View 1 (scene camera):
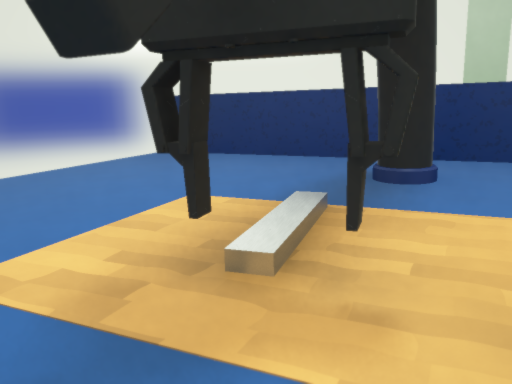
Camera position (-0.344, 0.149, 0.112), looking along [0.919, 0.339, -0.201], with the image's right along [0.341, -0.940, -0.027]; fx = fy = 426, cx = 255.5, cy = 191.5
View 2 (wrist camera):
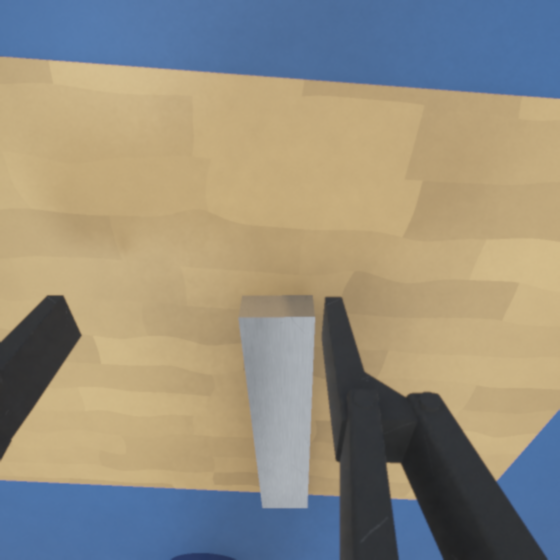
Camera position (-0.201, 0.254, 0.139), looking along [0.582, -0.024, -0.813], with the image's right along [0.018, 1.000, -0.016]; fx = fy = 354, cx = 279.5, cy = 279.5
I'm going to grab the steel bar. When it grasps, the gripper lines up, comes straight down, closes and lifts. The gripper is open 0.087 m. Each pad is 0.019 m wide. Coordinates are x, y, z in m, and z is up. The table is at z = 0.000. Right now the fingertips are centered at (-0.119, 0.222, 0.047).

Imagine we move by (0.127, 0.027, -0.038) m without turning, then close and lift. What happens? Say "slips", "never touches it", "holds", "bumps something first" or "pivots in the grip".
holds
